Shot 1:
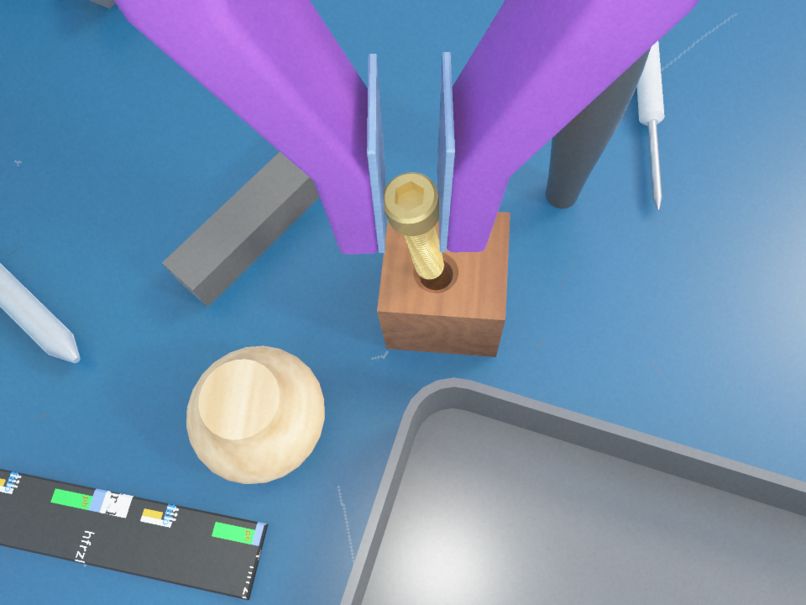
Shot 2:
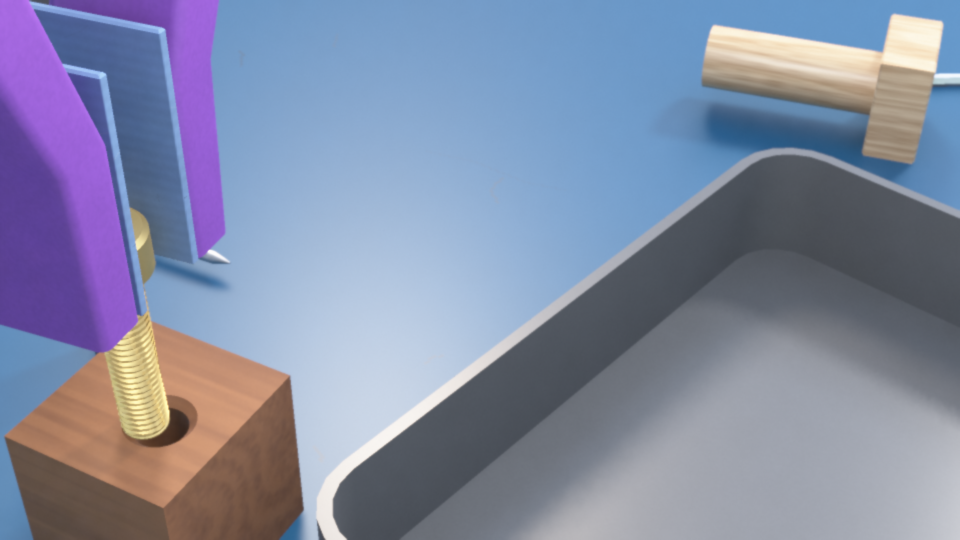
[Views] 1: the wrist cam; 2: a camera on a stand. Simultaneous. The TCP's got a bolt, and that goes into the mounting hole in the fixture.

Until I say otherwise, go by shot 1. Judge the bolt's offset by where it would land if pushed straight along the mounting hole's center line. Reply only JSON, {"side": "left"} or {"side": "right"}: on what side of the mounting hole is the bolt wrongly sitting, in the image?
{"side": "left"}

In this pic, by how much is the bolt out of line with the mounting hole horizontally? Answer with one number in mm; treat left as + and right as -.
+1.6 mm

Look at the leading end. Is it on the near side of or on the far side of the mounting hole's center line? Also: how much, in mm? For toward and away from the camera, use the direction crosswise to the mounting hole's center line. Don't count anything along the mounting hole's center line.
Far side, 1.5 mm

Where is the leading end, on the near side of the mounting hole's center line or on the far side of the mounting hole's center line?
Far side

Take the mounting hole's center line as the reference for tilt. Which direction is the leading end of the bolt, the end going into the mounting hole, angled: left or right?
right

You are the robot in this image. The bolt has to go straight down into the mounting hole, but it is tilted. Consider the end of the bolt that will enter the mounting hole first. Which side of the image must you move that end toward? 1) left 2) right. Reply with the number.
1

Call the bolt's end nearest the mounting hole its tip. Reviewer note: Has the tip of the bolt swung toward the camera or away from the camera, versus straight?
The tip has swung 3° away from the camera.

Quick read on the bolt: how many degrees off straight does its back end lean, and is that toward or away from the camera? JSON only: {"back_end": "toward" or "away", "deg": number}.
{"back_end": "toward", "deg": 3}
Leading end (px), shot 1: [429, 266]
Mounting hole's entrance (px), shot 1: [435, 272]
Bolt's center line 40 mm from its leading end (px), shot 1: [411, 202]
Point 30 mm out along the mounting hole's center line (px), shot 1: [434, 220]
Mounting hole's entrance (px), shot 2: [159, 420]
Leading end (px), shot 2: [145, 422]
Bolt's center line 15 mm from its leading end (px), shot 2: [132, 360]
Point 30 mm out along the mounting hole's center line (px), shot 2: [133, 278]
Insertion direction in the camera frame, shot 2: [-0.01, 0.79, 0.62]
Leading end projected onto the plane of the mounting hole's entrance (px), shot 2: [146, 424]
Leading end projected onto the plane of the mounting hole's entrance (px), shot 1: [429, 267]

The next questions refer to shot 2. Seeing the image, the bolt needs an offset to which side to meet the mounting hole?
The right

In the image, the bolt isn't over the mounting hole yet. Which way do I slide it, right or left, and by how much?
Right, 2.2 mm
